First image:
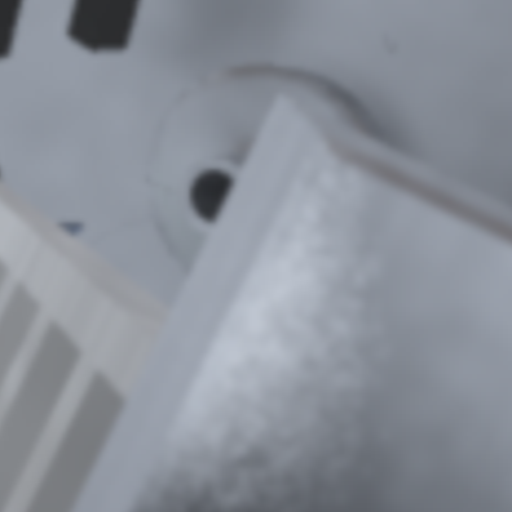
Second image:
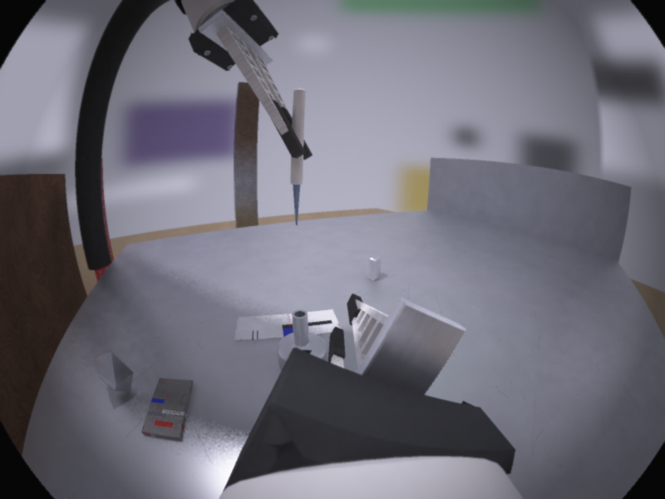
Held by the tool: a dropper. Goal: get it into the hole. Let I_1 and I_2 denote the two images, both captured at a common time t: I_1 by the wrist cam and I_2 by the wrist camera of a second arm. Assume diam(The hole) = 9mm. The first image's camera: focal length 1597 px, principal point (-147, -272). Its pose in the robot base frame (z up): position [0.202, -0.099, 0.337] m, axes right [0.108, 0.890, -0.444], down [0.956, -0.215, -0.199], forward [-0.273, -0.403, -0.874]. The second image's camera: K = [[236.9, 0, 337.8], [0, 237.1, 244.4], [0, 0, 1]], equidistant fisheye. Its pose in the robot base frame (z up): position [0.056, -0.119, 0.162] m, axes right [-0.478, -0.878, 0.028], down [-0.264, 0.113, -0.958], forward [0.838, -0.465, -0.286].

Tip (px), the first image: (80, 226)
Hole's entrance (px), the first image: (215, 196)
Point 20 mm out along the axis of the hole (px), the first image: (184, 203)
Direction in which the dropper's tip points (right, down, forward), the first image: [0.45, 0.20, 0.87]
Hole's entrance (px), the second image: (299, 314)
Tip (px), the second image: (296, 225)
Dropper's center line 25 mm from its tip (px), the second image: (296, 189)
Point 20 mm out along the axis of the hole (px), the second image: (298, 292)
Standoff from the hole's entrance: 72.4 mm
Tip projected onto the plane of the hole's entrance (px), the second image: (299, 314)
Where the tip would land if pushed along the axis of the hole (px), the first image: (215, 196)
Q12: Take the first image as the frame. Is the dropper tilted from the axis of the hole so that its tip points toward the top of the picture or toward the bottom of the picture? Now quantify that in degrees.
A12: Hard to tell from this view: somewhere between 28° up and 14° down. A closer look or another angle would help.
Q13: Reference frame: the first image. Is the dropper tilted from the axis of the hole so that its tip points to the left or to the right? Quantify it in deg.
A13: Can't tell exactly from this view: probably between 22° left and 22° right. A closer look or another angle would help.
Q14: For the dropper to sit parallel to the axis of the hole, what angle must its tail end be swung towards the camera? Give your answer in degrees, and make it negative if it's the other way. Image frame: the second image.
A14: 0
